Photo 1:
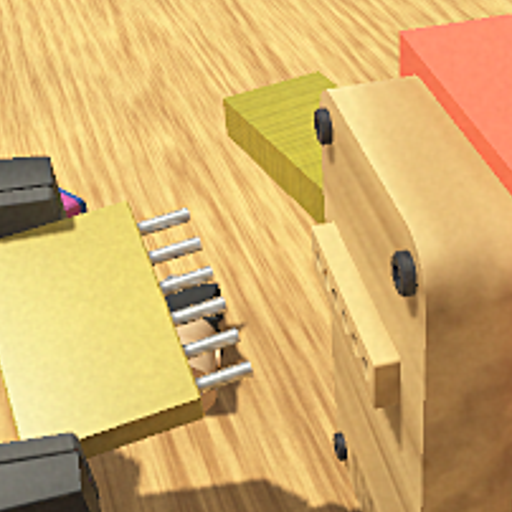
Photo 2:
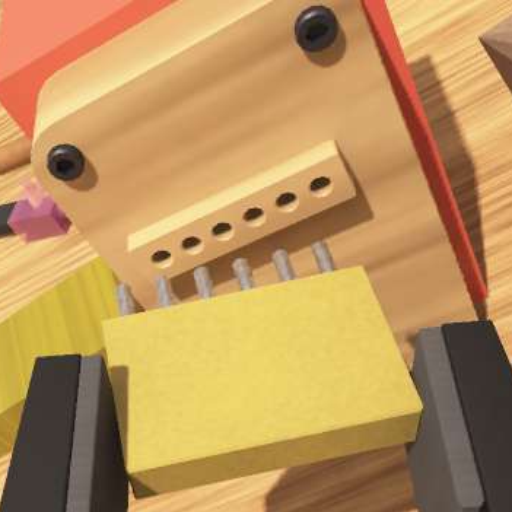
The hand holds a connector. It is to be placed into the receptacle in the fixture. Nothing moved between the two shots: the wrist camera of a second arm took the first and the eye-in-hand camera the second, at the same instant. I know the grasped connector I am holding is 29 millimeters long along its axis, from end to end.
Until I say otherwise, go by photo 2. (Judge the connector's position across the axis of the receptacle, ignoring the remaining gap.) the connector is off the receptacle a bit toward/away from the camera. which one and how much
toward, 7.0 mm

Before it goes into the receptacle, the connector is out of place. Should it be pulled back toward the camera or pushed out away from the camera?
Pushed out

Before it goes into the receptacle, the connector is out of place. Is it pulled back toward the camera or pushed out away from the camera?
Pulled back

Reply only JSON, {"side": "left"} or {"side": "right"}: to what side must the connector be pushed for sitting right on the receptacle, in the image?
{"side": "right"}

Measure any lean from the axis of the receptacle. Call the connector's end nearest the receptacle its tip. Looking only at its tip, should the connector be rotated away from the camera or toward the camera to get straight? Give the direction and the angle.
Away from the camera, 2°

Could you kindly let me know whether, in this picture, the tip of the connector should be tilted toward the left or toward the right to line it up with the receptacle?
The tip should be tilted toward the right.

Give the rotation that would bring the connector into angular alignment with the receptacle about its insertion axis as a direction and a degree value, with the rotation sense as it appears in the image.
anticlockwise 22 deg
